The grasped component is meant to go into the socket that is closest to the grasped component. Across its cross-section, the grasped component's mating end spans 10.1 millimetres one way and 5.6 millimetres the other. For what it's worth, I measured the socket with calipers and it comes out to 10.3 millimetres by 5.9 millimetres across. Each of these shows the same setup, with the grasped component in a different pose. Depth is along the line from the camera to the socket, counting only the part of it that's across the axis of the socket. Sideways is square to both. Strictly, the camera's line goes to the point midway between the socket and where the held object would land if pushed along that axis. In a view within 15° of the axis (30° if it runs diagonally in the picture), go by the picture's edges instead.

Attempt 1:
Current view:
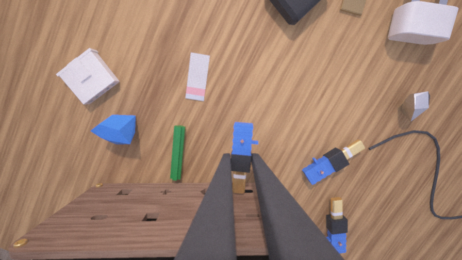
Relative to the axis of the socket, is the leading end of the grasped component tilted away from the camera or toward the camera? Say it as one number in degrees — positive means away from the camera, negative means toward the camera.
1

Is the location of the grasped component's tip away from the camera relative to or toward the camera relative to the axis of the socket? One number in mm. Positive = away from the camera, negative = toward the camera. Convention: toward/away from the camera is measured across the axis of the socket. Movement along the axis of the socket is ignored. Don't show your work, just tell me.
-6.6
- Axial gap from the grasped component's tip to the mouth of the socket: 2.8 mm

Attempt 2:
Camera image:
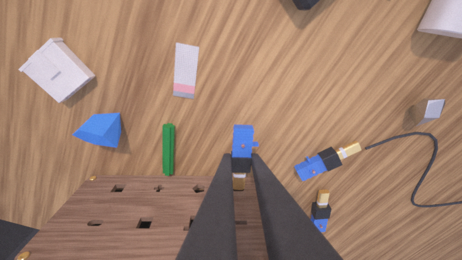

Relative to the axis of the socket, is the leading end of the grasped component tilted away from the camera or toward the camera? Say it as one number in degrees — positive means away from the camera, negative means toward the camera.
-2

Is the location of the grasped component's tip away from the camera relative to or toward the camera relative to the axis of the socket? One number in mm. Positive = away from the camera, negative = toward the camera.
-3.0
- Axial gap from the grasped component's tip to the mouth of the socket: 4.2 mm

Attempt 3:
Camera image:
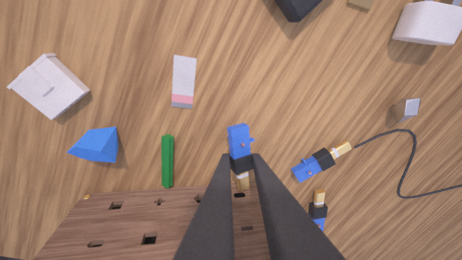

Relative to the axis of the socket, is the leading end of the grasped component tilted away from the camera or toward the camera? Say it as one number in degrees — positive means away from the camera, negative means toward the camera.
0

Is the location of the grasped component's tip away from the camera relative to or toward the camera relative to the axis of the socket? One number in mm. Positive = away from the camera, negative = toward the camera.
-2.7
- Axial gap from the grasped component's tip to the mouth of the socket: 10.6 mm

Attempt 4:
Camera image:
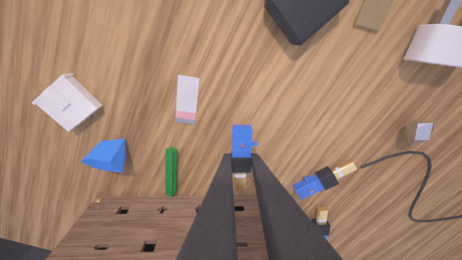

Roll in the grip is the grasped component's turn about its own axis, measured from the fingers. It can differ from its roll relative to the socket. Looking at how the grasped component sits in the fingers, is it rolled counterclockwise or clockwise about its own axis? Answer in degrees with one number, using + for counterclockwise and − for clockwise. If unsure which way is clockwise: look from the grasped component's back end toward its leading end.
0

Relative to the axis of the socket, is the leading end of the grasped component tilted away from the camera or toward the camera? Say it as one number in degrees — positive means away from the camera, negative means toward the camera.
0

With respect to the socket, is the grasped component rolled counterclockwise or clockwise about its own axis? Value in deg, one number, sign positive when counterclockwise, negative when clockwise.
0

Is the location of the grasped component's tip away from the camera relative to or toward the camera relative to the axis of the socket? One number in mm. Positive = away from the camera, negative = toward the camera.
0.0
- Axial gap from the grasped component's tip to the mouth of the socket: 24.4 mm

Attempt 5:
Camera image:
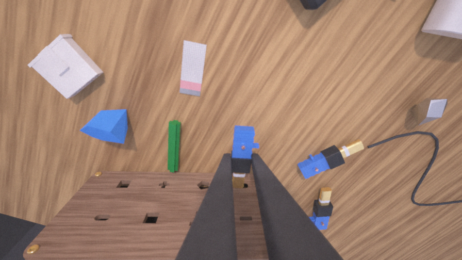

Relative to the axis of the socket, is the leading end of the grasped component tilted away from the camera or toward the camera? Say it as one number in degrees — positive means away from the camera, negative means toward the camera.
2

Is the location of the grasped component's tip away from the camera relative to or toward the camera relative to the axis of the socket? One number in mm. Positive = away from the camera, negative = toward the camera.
-4.2
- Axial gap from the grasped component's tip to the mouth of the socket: 3.0 mm

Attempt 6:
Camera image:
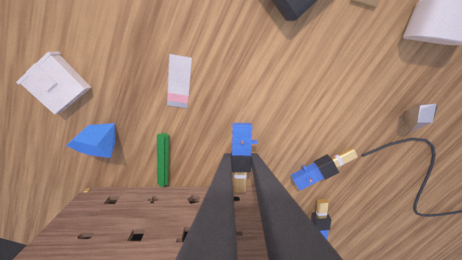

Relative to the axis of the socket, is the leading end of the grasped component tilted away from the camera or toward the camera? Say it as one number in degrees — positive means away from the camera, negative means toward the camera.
-8

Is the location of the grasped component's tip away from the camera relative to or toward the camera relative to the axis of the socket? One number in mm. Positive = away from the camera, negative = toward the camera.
-1.9
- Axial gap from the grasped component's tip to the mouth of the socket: 10.5 mm

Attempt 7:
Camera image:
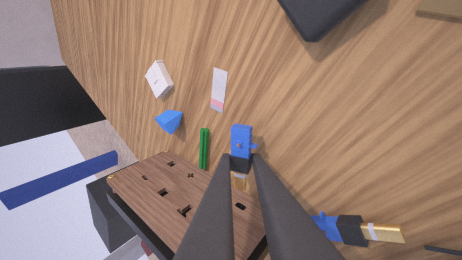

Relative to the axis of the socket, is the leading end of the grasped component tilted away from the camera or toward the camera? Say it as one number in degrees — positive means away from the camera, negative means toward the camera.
-1

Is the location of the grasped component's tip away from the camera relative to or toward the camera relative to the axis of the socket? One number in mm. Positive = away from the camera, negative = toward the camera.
-1.3
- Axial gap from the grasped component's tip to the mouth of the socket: 22.3 mm

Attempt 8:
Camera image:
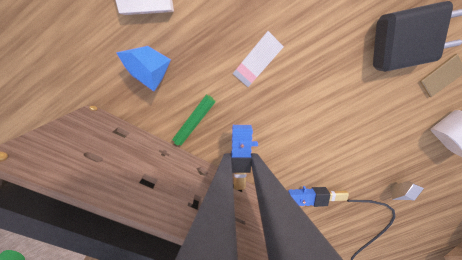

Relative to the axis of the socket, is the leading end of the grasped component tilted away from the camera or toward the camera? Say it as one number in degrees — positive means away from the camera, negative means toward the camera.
16

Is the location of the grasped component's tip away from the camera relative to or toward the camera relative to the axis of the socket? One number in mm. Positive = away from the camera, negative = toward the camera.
-1.3
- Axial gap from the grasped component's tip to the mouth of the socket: 2.6 mm
